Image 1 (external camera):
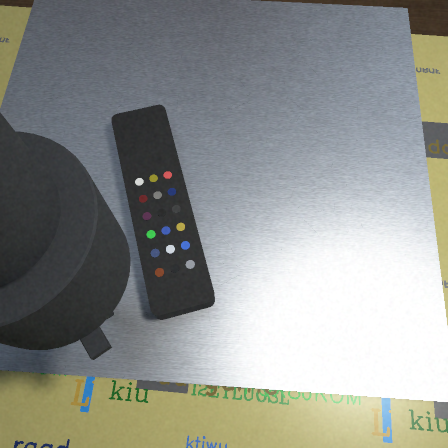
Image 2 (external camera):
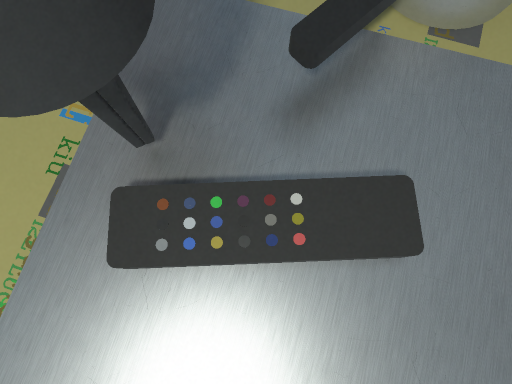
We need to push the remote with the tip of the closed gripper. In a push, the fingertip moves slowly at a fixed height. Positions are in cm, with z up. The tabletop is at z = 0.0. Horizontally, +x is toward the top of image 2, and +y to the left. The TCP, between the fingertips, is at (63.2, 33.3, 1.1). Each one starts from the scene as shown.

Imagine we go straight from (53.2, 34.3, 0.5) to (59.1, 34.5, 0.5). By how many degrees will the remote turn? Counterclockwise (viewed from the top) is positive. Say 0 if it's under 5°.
-20

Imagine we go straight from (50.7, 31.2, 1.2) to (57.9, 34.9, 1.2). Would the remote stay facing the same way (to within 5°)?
No.

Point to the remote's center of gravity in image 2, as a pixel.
(263, 222)

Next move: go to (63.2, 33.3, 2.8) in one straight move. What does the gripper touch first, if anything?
Nothing

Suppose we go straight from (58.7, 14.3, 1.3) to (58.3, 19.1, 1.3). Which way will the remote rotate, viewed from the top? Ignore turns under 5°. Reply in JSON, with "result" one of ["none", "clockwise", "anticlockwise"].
{"result": "none"}

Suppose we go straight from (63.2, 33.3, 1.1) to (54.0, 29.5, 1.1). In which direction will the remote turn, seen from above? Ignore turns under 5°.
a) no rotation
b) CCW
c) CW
b
